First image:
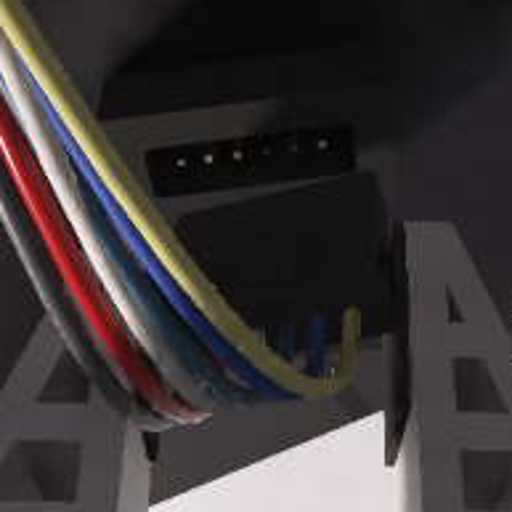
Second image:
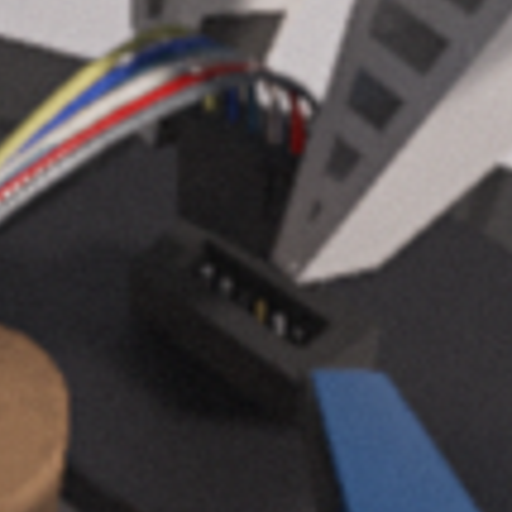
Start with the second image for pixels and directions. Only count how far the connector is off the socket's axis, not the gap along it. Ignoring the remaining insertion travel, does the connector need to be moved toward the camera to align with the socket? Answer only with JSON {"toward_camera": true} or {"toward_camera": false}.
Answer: {"toward_camera": true}

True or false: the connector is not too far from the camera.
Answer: False

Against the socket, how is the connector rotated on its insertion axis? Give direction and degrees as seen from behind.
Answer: Anticlockwise 9°

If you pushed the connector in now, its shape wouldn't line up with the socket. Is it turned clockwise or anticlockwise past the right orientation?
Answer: It's turned anticlockwise past it.

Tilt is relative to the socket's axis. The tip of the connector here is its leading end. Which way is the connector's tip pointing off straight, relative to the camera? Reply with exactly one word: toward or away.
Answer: away

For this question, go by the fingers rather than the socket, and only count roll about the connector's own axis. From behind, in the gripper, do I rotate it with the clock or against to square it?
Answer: with

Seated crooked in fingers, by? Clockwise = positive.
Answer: -18°
